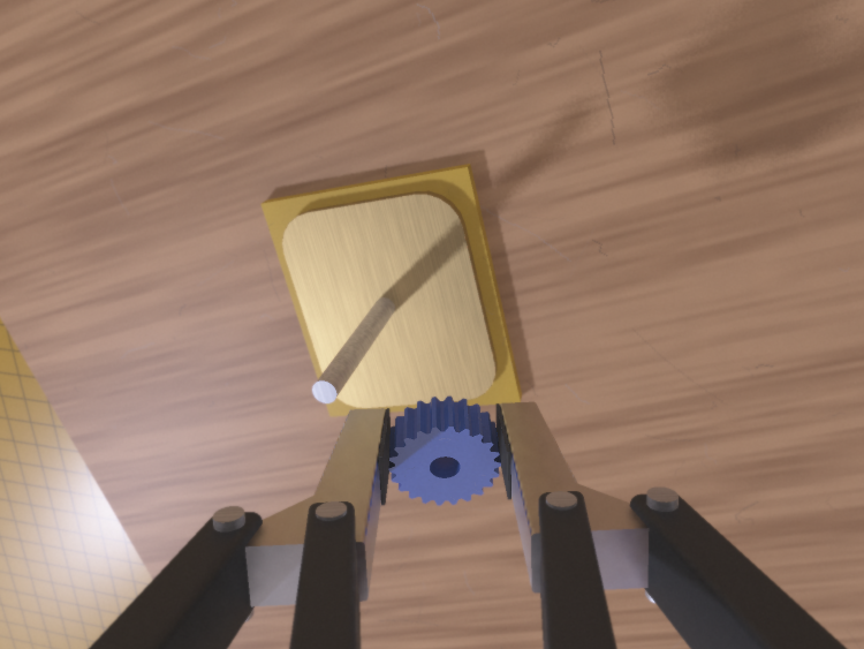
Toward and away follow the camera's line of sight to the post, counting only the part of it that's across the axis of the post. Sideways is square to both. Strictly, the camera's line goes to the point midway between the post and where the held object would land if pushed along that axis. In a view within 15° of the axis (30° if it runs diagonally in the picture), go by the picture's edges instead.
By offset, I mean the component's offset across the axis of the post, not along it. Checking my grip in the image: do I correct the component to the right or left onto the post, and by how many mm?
Left, 27 mm
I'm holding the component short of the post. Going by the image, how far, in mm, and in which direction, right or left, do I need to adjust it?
27 mm, left
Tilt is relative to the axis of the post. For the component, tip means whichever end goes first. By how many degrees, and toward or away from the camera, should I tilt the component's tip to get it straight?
3 degrees, away from the camera.
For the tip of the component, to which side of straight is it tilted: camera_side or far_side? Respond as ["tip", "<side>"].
["tip", "camera_side"]
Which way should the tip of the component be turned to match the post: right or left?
Right
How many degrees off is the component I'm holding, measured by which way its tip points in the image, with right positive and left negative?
-18°
